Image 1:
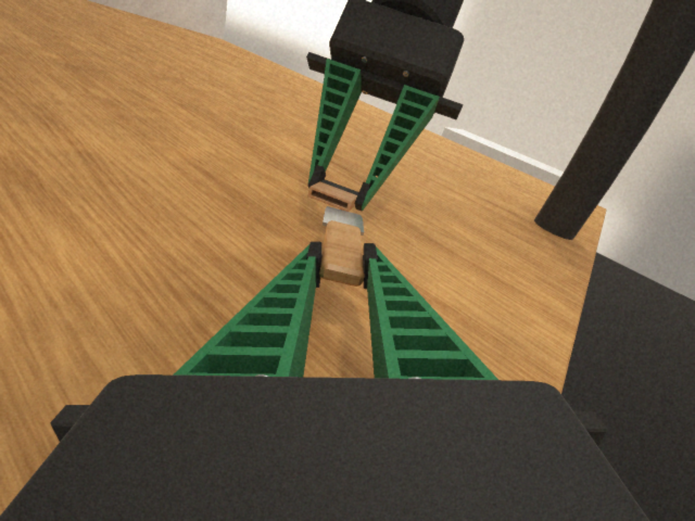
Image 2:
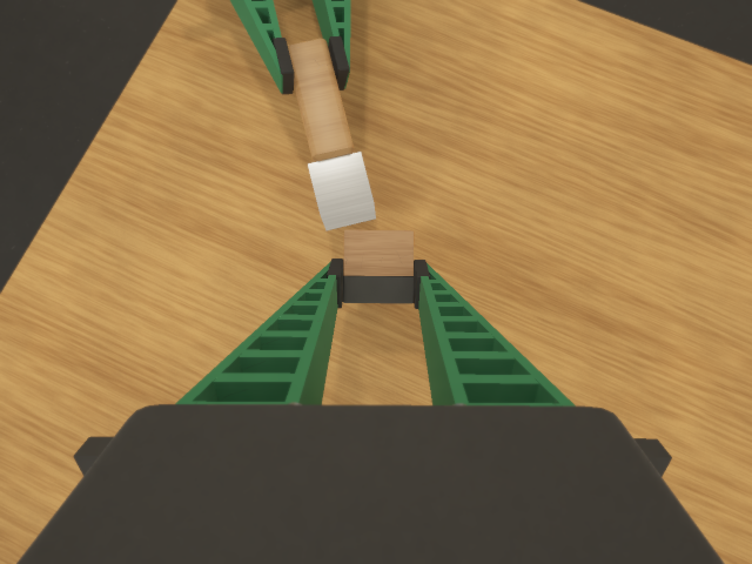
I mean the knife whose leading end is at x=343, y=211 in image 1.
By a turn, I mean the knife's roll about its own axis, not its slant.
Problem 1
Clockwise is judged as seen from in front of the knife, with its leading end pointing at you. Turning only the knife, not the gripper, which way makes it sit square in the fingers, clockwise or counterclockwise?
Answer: clockwise
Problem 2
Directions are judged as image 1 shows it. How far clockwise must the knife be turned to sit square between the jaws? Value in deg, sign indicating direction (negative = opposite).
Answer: -13
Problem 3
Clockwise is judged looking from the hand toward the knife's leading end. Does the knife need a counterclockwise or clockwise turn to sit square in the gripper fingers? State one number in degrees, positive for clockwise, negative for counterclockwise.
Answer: -13
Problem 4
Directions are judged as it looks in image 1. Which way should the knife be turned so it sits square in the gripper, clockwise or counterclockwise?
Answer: counterclockwise
